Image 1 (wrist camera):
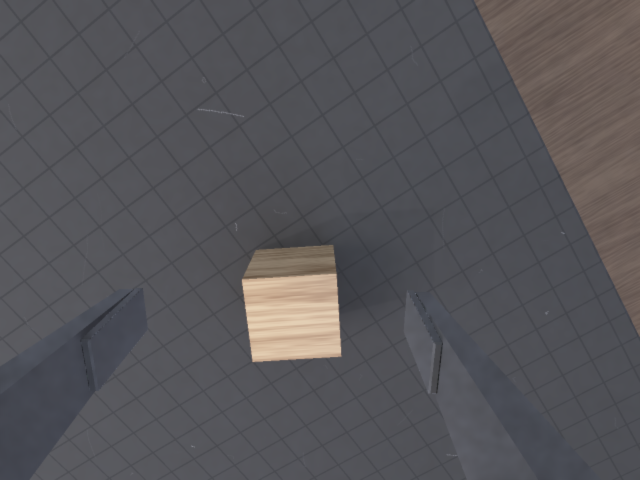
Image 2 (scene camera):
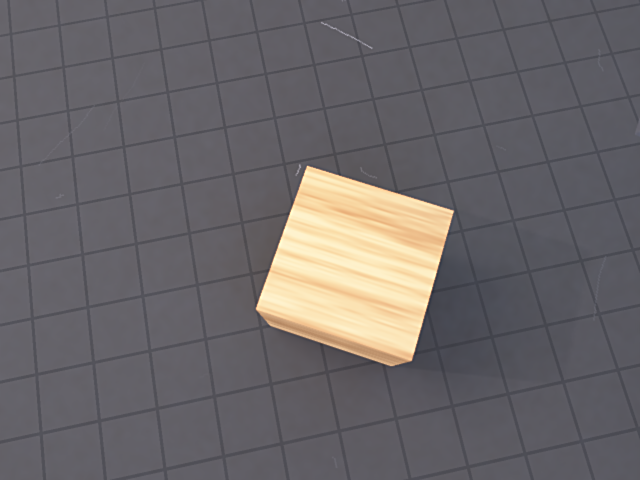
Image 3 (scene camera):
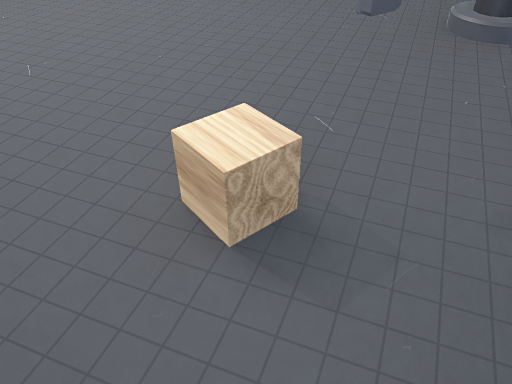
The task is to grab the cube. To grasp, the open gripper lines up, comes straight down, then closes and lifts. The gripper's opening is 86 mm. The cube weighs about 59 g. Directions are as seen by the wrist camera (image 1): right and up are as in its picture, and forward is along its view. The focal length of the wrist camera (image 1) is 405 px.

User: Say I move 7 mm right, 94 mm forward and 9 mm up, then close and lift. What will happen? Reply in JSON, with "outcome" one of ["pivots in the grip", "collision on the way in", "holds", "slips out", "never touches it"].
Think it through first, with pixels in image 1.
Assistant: Open fingertips: (230, 263) and (382, 265)
Their height above the table: 14 mm
Way in: clear.
The fingers overlap it by 32 mm from their tips.
Width at the pads: 46 mm
Once gripped, the pads press on it head-on.
Weight: about 59 g
Center of mass: (295, 299), 20 mm horizontally from the middle of where it's gripped
The pads can hold that.
Answer: {"outcome": "holds"}
